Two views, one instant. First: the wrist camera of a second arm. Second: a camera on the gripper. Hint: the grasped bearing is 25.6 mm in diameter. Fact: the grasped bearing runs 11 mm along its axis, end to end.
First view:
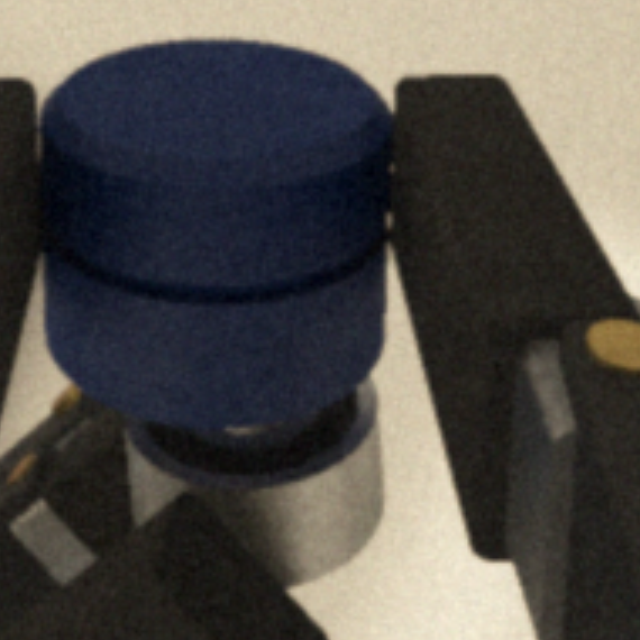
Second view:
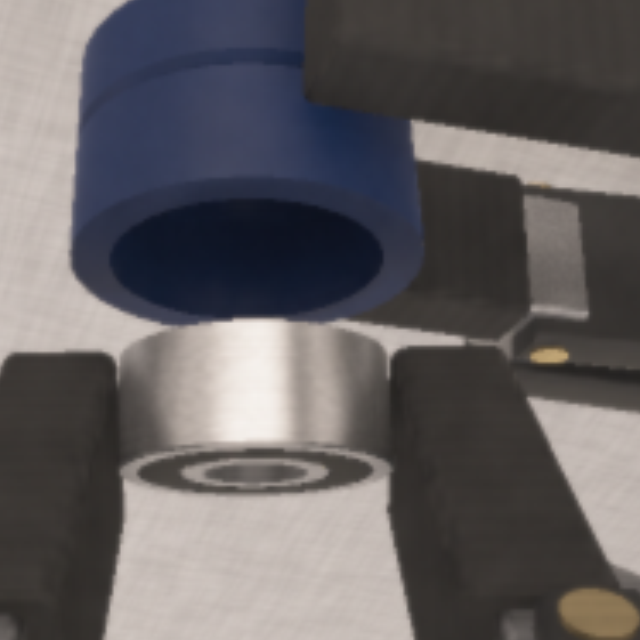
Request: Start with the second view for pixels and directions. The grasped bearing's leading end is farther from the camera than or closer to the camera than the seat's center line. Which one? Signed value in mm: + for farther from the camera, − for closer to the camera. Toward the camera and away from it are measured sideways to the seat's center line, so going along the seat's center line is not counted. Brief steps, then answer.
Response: The second view: leading end at [253, 361], seat at [246, 264]
The first view: leading end at [250, 401], seat at [214, 317]
Let g be the gap along the axis, d the offset away from the second view's camera, and s the offset to the right in the second view
s ≈ 0.5 mm
In the second view it looks 9.2 mm out along the axis: 0.9 g + 0.44 d = 9.2
In the first view it looks 3.6 mm across the axis (right is positive): 0.97 d - 0.22 s = 3.6
Solving: g = 8.4 mm, d = 3.8 mm
Answer: 3.8

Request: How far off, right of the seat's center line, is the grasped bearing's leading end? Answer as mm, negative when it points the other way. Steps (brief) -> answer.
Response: Leading end at [253, 361], seat at [246, 264]
Gap along the axis ≈ 8.4 mm
Pushed straight in, it lands at [251, 281]
Its miss has a component of 4.9 px right
Scale that way ≈ 10.21 px/mm
Offset = 4.9 / 10.21 = 0.5 mm
Answer: 0.5

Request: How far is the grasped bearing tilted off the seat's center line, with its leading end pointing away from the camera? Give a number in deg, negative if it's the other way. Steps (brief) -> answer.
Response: Leading end at [253, 361]
10 mm back along its center line: [255, 466]
If it were straight, that would be at [255, 464]
The difference has a component of 3.0 px farther from the camera
At about 3.18 px/mm, that's 3.0 / 3.18 = 0.9 mm
Its back end leans asin(0.9 / 10) = 5° that way, so its leading end points closer to the camera
Answer: -5
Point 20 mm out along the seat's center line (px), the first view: [213, 494]
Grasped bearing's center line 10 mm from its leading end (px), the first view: [258, 491]
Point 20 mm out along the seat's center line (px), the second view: [249, 469]
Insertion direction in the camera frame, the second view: [0.00, -0.86, 0.51]
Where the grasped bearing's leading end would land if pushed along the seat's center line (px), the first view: [251, 325]

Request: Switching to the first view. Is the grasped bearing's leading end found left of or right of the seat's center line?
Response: Right

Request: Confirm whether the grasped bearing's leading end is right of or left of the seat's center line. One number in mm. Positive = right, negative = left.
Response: 3.7
